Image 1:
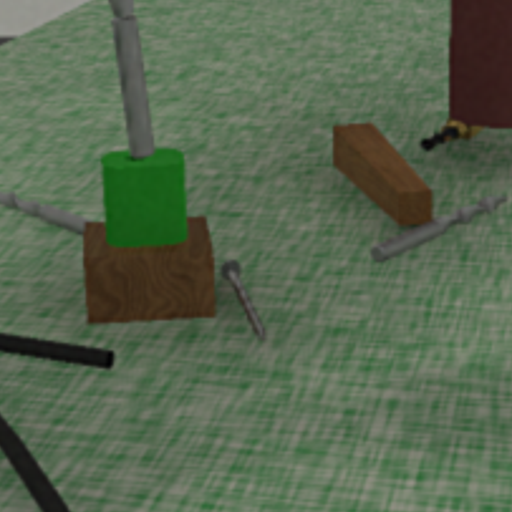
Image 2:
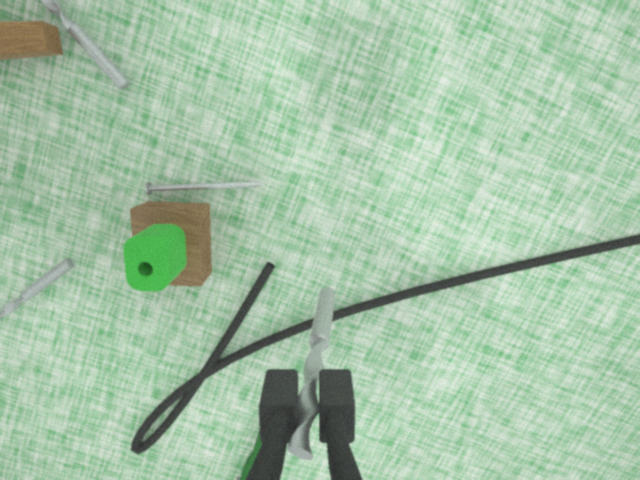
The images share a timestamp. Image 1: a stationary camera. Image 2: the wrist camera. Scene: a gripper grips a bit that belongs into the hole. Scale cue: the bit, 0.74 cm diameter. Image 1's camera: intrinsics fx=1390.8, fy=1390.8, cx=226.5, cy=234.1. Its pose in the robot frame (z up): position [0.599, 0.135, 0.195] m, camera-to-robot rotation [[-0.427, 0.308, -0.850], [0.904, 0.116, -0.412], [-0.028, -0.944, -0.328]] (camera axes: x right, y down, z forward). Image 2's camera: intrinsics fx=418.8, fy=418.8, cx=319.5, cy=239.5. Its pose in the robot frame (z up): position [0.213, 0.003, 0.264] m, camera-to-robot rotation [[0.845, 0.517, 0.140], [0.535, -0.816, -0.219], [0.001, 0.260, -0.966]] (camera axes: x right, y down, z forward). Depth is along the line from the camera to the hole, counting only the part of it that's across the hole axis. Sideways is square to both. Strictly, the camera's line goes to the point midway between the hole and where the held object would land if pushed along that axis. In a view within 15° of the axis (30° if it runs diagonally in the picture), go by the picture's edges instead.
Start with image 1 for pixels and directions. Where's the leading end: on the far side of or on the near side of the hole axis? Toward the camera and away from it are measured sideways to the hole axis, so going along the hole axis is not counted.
near side
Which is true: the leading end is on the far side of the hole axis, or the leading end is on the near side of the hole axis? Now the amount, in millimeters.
95.1 mm to the near side
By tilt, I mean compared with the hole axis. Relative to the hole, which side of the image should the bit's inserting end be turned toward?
Left
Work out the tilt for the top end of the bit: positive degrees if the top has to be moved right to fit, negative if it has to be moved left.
+5°
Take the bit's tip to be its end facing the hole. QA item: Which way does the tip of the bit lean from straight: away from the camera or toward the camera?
The tip leans 5° toward the camera.
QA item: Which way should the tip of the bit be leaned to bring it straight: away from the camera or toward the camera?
The tip should be leaned 5° away from the camera.
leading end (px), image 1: (143, 155)
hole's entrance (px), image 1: (135, 157)
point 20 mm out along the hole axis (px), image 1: (132, 103)
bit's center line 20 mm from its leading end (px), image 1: (133, 88)
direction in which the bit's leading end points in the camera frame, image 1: [0.12, 0.96, 0.24]
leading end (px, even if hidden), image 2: (327, 293)
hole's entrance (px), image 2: (144, 269)
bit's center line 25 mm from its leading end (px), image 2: (322, 321)
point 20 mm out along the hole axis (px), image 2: (127, 283)
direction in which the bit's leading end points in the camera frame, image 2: [0.09, -0.34, 0.94]
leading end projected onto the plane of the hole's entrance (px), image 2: (326, 273)
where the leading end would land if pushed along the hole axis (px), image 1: (147, 243)
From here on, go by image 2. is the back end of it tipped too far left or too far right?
left
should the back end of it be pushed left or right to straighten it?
right
